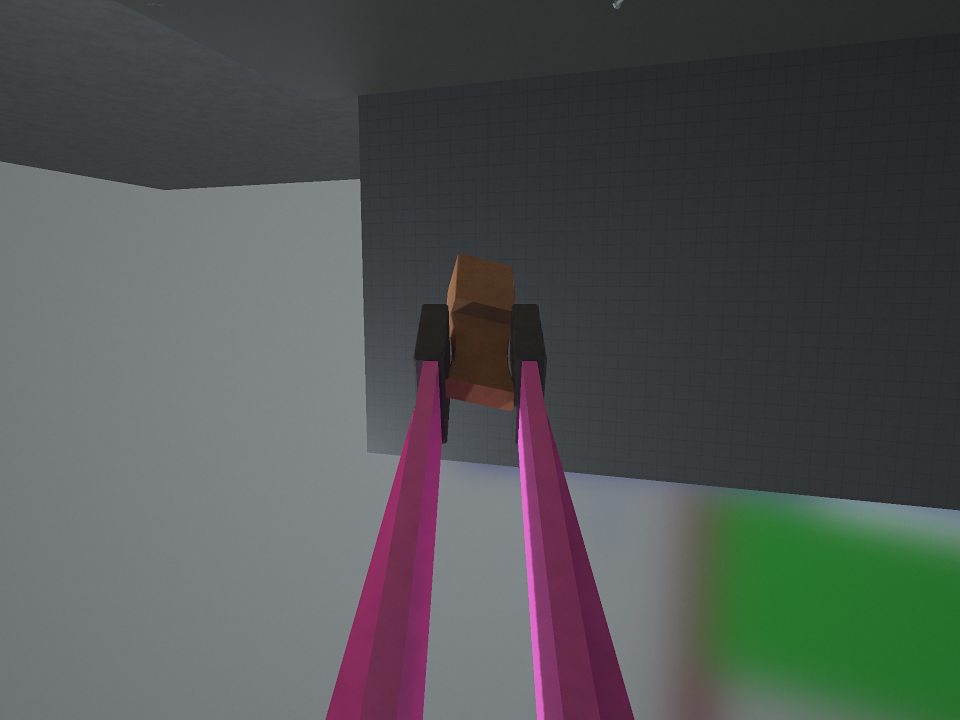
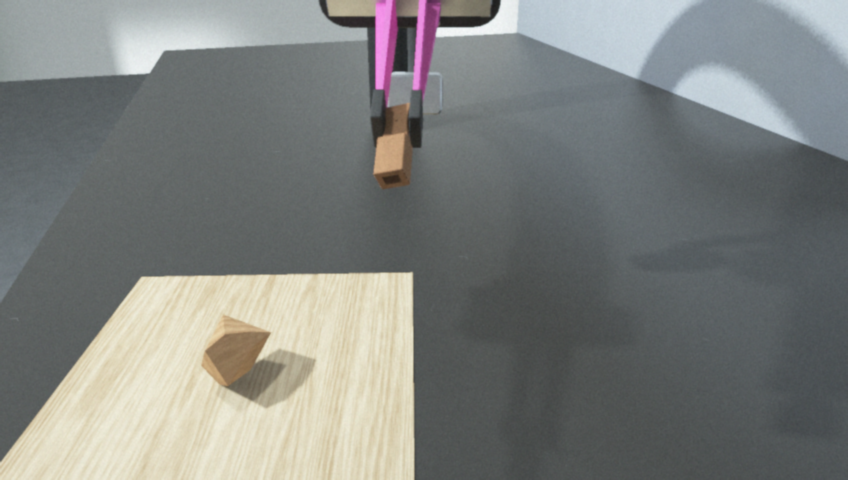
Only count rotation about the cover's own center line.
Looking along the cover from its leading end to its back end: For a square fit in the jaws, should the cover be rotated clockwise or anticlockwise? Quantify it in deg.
15.6° clockwise
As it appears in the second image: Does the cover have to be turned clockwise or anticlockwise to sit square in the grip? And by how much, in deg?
15.6° clockwise
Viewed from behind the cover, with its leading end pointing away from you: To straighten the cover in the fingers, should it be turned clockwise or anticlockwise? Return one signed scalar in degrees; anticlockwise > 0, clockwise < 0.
15.6
